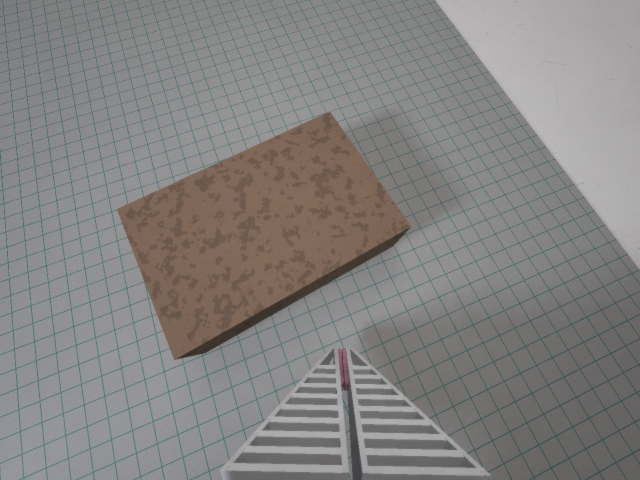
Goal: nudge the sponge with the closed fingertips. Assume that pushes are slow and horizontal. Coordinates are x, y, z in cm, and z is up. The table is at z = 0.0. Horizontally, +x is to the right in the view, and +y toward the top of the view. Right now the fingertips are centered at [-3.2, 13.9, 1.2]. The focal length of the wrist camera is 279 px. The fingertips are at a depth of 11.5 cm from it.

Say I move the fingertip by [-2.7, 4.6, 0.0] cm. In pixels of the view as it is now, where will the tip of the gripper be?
[279, 245]

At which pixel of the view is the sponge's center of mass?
[269, 229]

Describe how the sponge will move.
It slides along with almost no turn.

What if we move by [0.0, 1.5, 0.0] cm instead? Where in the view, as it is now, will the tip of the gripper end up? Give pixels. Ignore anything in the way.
[340, 313]

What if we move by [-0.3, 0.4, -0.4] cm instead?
[333, 341]

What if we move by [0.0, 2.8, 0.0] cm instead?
[340, 285]
